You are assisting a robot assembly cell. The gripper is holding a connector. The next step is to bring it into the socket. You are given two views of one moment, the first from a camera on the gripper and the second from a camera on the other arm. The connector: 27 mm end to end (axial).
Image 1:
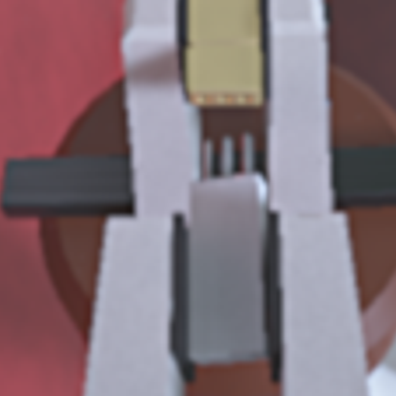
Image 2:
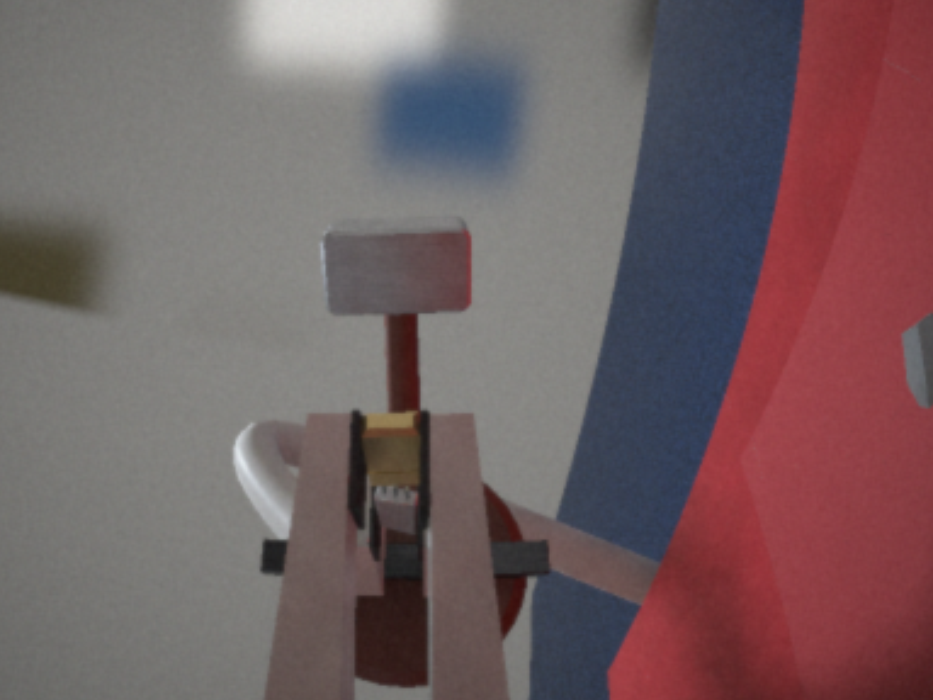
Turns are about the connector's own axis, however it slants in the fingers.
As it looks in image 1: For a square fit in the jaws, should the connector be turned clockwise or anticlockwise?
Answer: clockwise

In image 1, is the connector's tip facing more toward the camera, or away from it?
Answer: away
